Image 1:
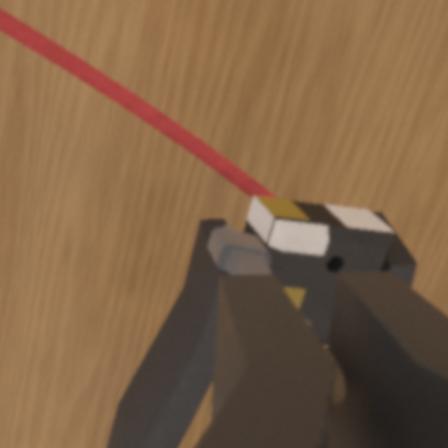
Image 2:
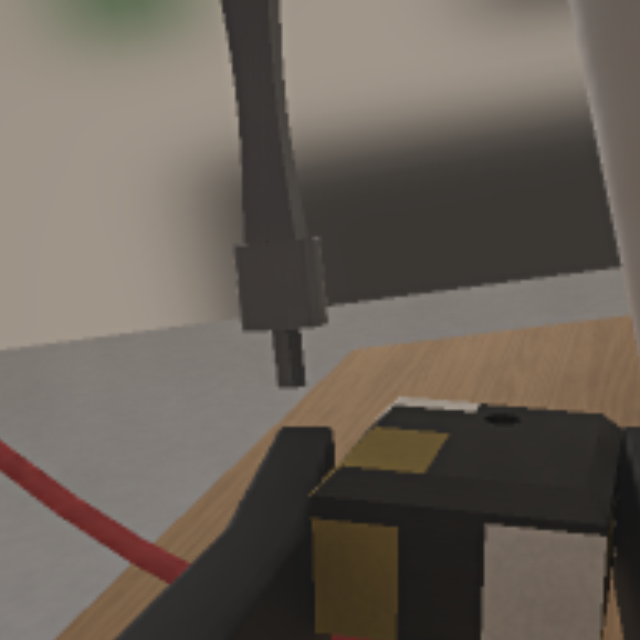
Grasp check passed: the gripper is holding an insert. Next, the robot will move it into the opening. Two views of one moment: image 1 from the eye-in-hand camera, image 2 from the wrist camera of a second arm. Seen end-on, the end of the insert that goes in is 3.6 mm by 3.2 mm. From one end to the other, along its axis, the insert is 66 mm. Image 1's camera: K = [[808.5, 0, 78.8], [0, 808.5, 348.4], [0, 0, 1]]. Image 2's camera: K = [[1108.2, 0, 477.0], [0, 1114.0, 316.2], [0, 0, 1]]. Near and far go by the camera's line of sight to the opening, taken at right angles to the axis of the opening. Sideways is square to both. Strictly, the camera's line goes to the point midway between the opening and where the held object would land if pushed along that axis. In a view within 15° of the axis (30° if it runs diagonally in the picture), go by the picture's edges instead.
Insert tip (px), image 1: [227, 233]
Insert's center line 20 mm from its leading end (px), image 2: [273, 210]

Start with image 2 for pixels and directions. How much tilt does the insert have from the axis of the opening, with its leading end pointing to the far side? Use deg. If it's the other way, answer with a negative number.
-6.5

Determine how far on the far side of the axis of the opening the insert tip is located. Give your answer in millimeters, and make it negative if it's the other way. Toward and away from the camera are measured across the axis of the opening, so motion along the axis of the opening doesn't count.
10

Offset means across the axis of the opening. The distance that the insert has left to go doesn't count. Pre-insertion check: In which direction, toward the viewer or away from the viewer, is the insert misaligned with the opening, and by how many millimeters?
Away from the viewer, 10 mm
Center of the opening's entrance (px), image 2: [502, 419]
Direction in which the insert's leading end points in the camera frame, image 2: [0.09, 0.99, 0.11]
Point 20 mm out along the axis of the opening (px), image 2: [510, 233]
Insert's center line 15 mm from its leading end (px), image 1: [242, 258]
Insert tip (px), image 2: [291, 386]

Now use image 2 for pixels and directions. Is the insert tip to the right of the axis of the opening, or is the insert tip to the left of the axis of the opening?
Left

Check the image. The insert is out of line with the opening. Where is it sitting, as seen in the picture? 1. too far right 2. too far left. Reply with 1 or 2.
2

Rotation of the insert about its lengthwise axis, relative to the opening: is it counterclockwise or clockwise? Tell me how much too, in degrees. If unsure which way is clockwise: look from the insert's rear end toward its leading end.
Hard to tell from this view: probably between 13.0° clockwise and 15.0° counterclockwise. A closer look or another angle would help.
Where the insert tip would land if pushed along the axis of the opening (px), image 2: [291, 389]

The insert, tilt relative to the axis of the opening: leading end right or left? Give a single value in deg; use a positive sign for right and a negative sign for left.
6.4

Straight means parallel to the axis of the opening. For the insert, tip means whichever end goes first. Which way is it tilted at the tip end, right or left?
right
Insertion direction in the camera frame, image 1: [-0.14, -0.52, 0.84]
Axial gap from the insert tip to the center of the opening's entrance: 0 mm
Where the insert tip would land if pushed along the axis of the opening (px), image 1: [226, 232]
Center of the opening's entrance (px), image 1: [335, 264]

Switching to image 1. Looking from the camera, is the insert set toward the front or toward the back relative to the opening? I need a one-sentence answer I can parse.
It is set toward the front.
